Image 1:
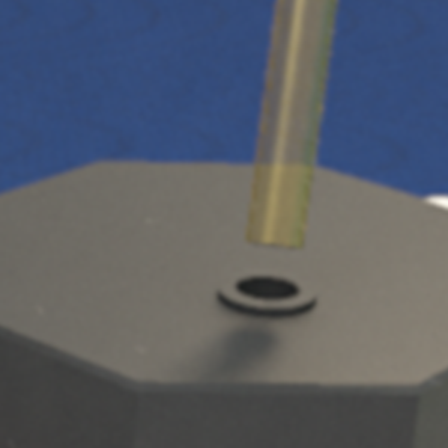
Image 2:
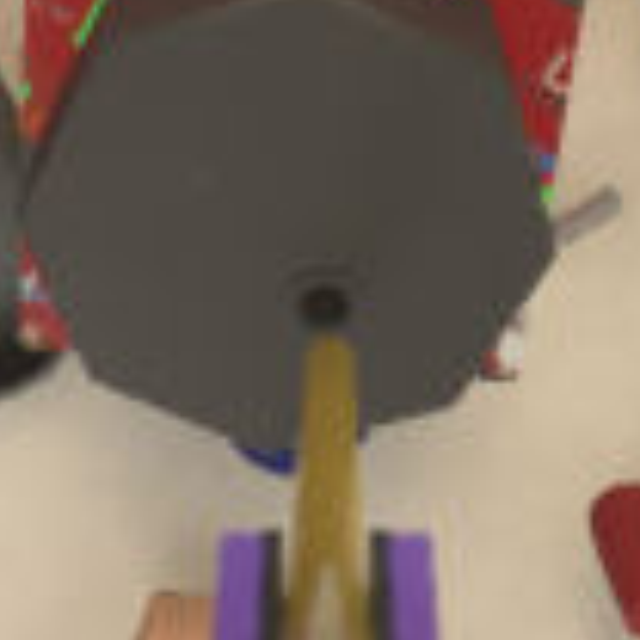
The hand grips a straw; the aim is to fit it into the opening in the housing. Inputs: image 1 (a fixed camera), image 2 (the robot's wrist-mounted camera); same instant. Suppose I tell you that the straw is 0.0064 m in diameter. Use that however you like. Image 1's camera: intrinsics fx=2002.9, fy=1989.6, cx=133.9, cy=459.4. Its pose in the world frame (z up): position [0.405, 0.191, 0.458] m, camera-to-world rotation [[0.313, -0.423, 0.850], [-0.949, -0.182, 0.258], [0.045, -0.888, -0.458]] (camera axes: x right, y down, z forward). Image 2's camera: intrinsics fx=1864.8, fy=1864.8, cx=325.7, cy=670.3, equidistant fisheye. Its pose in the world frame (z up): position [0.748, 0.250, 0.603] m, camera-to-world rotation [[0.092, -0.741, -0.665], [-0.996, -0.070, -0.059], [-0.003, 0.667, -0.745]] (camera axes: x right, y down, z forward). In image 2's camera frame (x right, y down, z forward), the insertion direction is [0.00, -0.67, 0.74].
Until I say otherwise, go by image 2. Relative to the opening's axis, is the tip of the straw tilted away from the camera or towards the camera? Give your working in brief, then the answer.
If it were straight, the straw would be seen about 32° from end-on
It's seen about 8° from end-on
Its back end leans 32 - 8 = 24° towards the camera, so its tip points away from the camera
Answer: away

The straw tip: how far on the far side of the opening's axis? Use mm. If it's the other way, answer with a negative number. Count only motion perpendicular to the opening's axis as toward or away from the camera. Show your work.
Image 2: tip at [330, 359], opening at [323, 307]
Image 1: tip at [273, 245], opening at [267, 288]
Let g be the gap along the axis, d the offset away from image 2's camera, and s the offset to the right in image 2
s ≈ 0.9 mm
In image 2 it looks 7.3 mm out along the axis: 0.51 g + 0.86 d = 7.3
In image 1 it looks 4.8 mm out along the axis: 0.93 g - 0.37 d - 0.05 s = 4.8
Solving: g = 6.9 mm, d = 4.4 mm
Answer: 4.4

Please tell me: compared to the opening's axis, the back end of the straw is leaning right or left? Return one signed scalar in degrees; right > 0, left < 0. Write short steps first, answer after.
Tip at [330, 359]
50 mm back along its center line: [329, 422]
If it were straight, that would be at [329, 582]
The difference has a component of 1.3 px left
At about 8.5 px/mm, that's 1.3 / 8.5 = 0.2 mm
Its back end leans asin(0.2 / 50) = 0° that way
Answer: 0

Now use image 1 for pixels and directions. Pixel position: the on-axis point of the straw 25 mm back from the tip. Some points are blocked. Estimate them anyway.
[304, 18]

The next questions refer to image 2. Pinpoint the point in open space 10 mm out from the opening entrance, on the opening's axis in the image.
[323, 344]

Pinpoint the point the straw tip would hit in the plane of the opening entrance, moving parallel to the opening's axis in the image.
[330, 333]

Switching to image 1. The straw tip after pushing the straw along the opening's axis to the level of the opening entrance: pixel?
[268, 303]

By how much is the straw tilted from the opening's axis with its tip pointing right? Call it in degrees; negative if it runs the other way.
-3

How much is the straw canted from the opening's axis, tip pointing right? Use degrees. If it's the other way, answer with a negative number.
-3

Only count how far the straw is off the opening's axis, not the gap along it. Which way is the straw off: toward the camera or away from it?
Toward the camera, 4.5 mm.

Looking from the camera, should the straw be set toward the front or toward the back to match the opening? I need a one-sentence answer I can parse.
It should be set toward the back.

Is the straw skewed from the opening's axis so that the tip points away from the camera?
no

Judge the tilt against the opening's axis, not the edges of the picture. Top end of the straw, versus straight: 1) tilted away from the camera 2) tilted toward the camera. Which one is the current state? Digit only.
1
